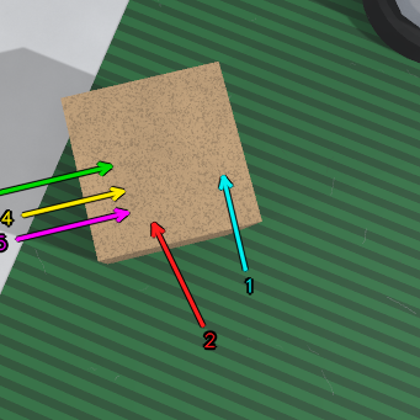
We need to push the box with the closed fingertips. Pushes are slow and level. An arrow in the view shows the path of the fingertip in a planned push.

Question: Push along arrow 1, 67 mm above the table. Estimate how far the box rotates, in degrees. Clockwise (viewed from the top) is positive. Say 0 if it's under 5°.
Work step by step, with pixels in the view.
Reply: The push goes from (245, 269) to (223, 177).
In the view, it goes mostly up.
The center of mass is at (155, 176). Projected to the push's height, it's at (157, 168).
The push's line passes right of the center of mass.
Pushing up, right of the center of mass, turns it counterclockwise.
Answer: -35
